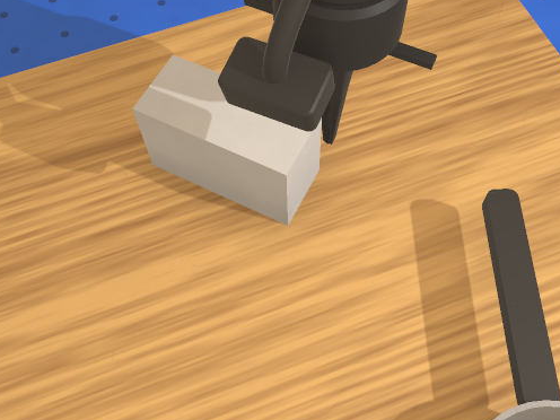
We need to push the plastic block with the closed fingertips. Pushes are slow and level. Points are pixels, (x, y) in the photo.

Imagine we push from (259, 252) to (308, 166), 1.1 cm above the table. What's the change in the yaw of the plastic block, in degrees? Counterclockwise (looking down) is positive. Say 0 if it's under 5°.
38
